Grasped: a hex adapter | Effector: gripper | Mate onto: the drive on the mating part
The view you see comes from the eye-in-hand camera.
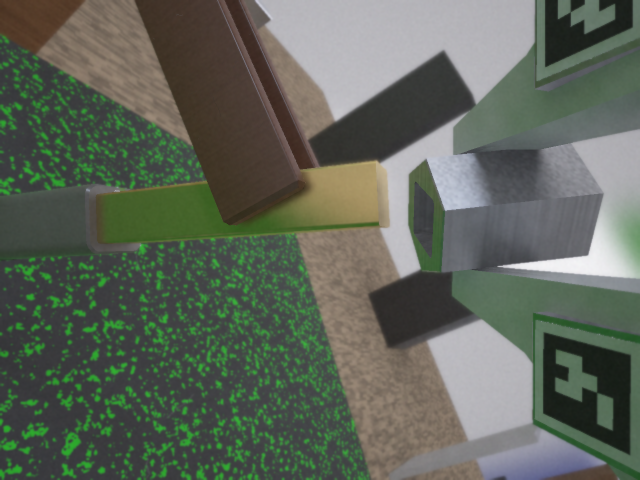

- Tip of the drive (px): (383,196)
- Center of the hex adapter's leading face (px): (422,218)
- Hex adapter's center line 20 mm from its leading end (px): (513,208)
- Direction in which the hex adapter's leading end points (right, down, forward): [-0.99, 0.11, -0.03]
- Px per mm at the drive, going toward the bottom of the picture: 4.9
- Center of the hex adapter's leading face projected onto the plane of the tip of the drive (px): (390,220)
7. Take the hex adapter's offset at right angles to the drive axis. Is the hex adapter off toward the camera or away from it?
away
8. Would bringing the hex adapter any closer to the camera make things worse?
No
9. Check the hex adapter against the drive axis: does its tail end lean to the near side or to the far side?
Far side
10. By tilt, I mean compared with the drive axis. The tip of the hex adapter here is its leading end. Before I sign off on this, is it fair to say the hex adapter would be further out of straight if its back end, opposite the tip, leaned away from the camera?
Yes
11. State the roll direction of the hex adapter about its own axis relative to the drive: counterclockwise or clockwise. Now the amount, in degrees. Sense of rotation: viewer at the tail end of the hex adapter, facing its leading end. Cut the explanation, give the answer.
29 degrees counterclockwise
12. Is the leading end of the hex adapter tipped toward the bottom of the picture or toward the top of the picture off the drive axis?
Down
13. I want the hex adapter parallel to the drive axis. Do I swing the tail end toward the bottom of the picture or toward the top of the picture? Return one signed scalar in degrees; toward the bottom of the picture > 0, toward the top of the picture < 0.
2
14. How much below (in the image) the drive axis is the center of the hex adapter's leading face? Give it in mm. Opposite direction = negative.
5.4
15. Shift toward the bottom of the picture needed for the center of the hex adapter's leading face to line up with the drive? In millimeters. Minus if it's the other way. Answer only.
-5.4
